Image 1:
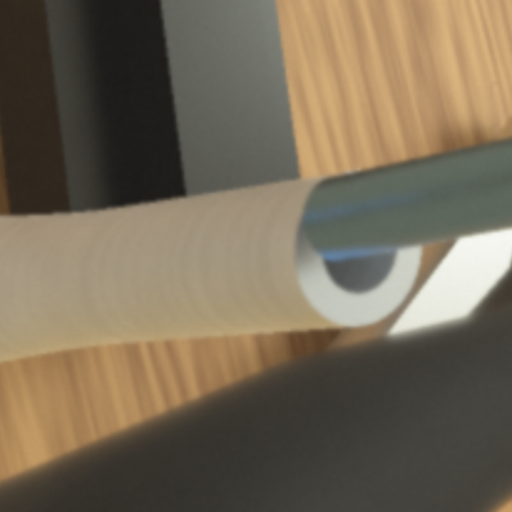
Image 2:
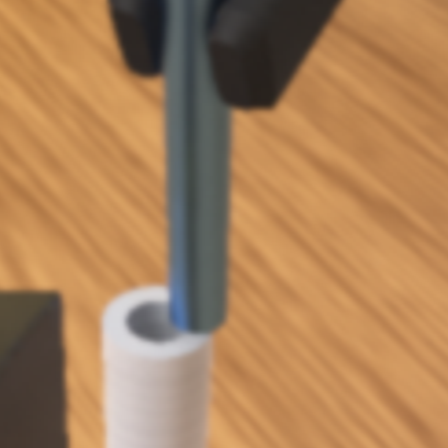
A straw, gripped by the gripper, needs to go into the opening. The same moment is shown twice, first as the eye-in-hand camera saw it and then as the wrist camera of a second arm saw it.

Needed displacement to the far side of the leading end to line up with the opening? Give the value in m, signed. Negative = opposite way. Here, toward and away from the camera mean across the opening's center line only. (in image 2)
0.001
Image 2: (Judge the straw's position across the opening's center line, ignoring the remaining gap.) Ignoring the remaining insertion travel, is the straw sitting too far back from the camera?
No.
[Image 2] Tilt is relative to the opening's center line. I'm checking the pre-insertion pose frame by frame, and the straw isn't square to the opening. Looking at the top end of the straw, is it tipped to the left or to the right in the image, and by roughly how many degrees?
To the left, about 2°
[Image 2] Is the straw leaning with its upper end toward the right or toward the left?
Its upper end is leaning toward the left.
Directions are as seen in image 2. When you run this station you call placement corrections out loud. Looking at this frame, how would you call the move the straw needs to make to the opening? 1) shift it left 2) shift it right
1
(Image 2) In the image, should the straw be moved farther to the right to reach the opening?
No
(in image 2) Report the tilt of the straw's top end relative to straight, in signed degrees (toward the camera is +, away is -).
+3°
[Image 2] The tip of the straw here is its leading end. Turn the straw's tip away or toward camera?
toward
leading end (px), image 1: (337,217)
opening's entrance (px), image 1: (360,246)
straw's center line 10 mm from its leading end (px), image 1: (437,197)
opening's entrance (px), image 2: (158,321)
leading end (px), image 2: (198,313)
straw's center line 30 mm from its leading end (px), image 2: (198,48)
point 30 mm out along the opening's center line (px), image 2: (161,52)
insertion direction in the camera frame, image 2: [-0.08, 0.73, 0.68]
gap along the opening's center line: 0.002 m
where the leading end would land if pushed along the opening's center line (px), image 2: (197,329)
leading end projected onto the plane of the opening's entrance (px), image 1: (319,220)
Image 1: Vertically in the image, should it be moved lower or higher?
Lower
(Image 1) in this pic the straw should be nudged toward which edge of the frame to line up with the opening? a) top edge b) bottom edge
b
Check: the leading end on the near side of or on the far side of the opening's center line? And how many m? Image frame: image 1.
near side, 0.004 m
